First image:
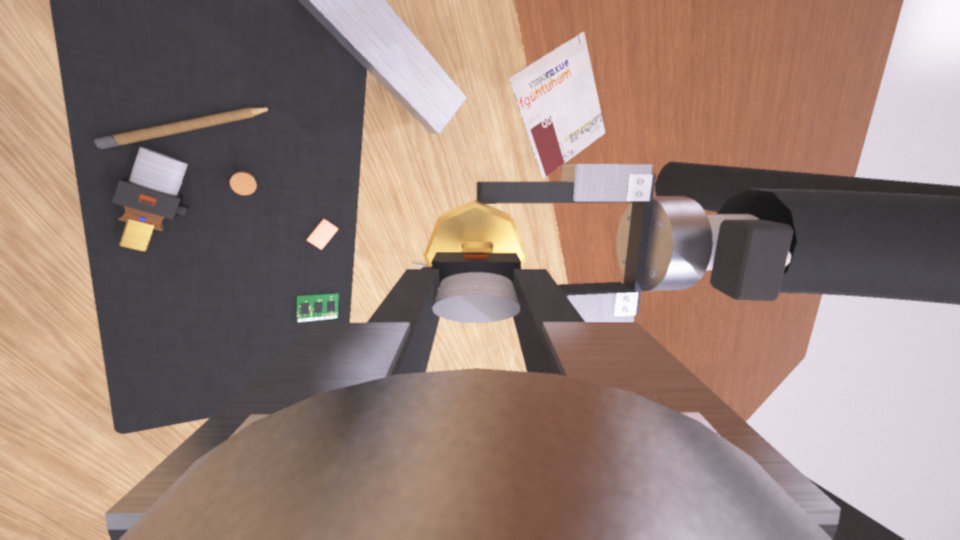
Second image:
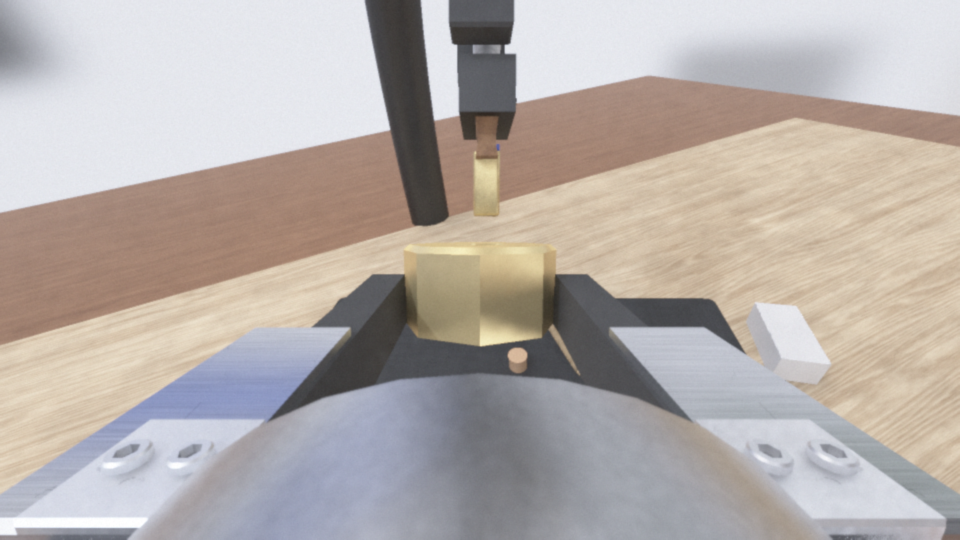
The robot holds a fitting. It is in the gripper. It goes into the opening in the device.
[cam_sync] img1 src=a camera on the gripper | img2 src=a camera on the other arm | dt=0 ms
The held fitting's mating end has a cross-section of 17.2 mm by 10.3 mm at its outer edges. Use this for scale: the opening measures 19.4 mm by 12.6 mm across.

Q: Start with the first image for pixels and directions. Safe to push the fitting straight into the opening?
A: Yes. It's lined up and straight, so guide it straight in.
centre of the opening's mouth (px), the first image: [476, 252]
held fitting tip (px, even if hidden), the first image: [476, 256]
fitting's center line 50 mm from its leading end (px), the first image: [476, 281]
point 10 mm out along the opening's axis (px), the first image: [476, 255]
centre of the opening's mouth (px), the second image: [486, 244]
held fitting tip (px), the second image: [486, 215]
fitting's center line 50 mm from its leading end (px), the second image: [486, 89]
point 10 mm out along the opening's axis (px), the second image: [486, 220]
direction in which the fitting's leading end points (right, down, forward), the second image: [0.00, 0.99, 0.11]
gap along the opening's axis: 11.8 mm
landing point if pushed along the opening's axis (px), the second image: [486, 244]
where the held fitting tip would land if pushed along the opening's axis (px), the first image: [476, 252]
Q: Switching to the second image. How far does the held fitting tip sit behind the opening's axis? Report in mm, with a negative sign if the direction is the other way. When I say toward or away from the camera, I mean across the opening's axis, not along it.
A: 0.3
